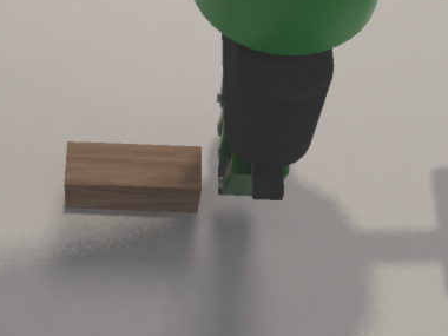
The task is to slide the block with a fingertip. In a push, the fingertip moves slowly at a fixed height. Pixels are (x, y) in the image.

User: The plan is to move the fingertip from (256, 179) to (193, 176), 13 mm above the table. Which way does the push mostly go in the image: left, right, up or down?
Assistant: left

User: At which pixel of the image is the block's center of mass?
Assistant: (132, 177)

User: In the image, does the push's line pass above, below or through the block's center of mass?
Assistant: Through it

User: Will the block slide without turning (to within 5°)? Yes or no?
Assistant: Yes
